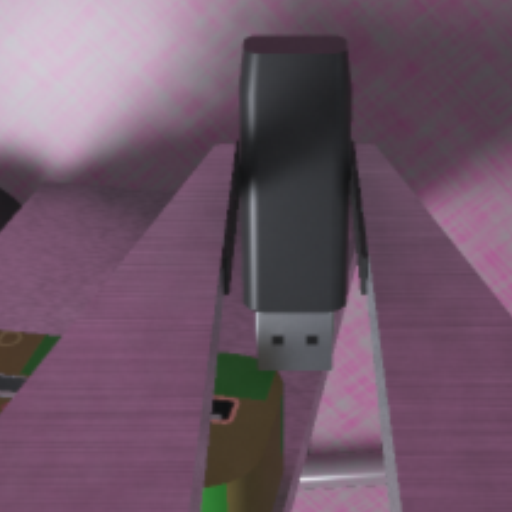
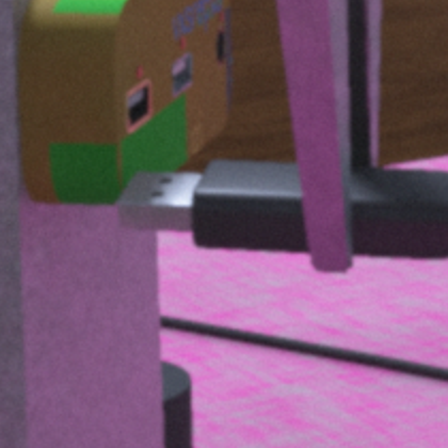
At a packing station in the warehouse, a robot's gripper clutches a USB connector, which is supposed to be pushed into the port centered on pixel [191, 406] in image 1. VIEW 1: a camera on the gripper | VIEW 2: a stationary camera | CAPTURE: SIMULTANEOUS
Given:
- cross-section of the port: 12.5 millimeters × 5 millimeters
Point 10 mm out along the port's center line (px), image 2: [200, 106]
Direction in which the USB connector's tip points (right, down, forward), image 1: [0.00, 0.92, 0.40]
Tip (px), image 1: [295, 363]
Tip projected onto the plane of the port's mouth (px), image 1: [295, 371]
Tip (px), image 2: [126, 200]
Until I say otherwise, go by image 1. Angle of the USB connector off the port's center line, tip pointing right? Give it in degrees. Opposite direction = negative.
0
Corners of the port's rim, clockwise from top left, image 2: [127, 97], [148, 82], [149, 113], [128, 129]
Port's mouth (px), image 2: [138, 105]
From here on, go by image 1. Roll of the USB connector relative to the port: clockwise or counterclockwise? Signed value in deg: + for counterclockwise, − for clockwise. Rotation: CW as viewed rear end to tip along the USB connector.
10
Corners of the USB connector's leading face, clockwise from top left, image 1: [257, 355], [332, 355], [333, 371], [257, 371]
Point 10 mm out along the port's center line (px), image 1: [189, 351]
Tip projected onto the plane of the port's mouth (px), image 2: [117, 199]
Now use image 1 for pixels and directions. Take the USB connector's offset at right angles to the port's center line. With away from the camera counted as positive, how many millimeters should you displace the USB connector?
-8.3 mm
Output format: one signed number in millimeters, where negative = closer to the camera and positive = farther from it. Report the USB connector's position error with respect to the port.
8.3
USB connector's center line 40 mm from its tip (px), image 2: [385, 212]
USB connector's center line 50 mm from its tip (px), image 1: [295, 66]
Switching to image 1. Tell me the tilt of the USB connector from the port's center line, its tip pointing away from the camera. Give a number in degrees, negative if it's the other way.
-1
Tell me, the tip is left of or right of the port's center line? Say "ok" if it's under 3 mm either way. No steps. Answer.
Right
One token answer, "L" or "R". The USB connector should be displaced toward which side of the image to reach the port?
L
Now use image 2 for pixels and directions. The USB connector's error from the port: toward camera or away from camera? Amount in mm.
Toward camera, 11.0 mm.
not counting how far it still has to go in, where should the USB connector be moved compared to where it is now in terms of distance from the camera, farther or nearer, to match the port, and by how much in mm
farther, 11.0 mm
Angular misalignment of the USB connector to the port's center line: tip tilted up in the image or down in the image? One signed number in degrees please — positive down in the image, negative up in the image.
-1
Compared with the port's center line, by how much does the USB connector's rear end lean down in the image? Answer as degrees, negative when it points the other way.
1
